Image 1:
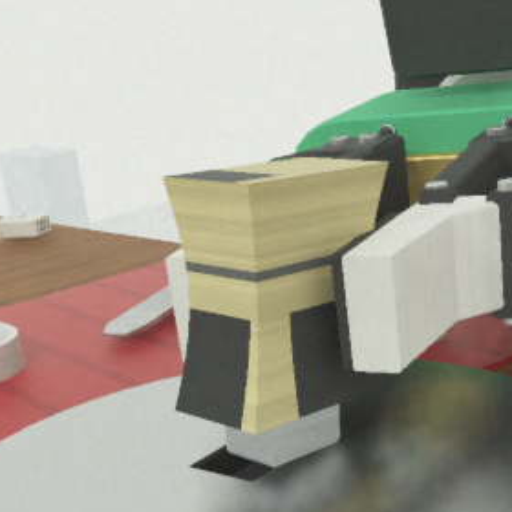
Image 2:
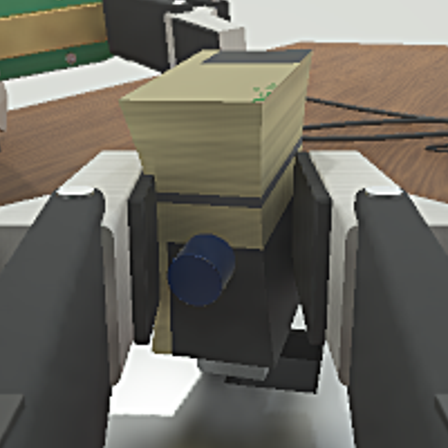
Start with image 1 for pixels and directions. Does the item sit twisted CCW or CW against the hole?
It sits twisted 5° CW.
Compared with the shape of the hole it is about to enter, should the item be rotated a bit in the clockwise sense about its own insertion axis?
No
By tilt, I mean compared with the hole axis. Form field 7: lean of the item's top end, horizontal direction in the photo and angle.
Right, 6°
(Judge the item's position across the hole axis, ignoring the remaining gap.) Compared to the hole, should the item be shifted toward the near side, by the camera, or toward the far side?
Toward the far side, 3.6 mm.
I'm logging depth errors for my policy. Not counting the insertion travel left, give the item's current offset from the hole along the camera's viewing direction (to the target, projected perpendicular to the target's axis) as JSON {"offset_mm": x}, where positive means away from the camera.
{"offset_mm": -3.6}
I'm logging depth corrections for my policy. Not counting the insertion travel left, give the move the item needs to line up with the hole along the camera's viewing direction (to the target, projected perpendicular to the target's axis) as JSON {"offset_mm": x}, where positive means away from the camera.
{"offset_mm": 3.6}
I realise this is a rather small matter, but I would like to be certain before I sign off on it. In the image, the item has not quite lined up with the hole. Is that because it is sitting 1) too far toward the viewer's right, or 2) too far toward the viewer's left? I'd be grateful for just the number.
1
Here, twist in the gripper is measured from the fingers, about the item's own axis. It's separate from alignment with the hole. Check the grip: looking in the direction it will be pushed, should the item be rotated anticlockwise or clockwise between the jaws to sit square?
It should be rotated anticlockwise between the jaws.
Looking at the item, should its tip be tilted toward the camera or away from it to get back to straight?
away
